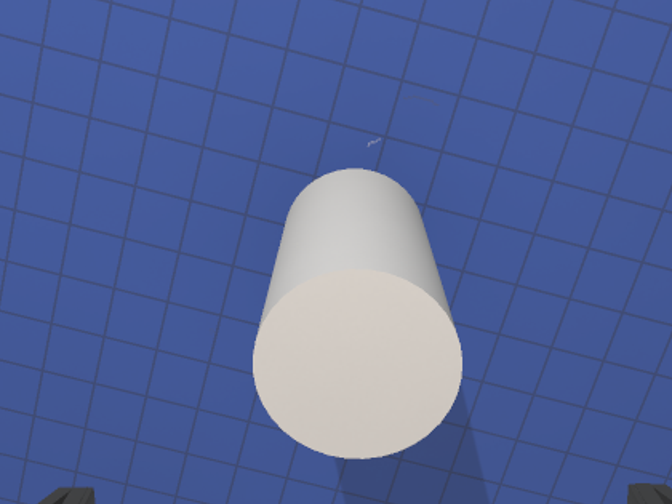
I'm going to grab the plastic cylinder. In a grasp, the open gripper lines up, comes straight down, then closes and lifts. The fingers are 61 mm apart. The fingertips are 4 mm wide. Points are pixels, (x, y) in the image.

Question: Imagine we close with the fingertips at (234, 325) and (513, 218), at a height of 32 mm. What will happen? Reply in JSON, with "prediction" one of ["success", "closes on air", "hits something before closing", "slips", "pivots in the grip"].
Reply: {"prediction": "success"}
